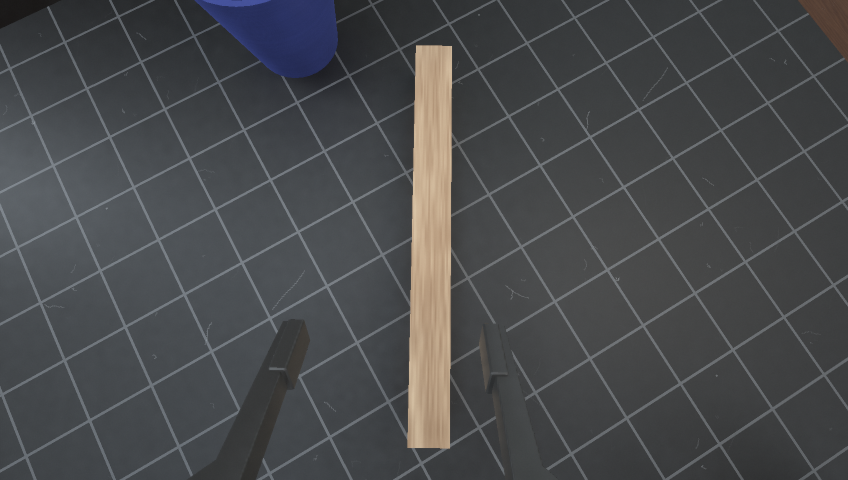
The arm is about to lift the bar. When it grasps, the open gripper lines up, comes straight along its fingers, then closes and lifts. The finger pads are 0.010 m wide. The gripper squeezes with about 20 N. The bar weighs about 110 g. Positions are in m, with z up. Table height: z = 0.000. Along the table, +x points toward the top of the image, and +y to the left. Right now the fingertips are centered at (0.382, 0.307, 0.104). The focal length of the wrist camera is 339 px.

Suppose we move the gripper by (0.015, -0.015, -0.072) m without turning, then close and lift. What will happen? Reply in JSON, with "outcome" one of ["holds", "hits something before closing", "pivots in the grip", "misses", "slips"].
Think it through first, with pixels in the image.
Open fingertips: (376, 287) and (485, 289)
Their height above the table: 0.032 m
Way in: clear.
The fingers overlap it by 0.005 m from their tips.
Width at the pads: 0.022 m
Once gripped, the pads press on it head-on.
Weight: about 110 g
Center of mass: (430, 234)
The pads can hold that.
Answer: {"outcome": "holds"}

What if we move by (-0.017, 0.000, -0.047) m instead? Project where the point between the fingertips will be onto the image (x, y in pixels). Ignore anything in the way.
(401, 353)

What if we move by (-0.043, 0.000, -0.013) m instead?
(395, 439)

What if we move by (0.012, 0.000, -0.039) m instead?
(401, 295)

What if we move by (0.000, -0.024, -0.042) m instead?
(449, 320)

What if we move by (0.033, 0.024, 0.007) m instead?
(327, 241)

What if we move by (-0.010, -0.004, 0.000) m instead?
(406, 360)

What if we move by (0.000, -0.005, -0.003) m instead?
(408, 330)

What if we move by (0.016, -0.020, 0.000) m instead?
(448, 288)
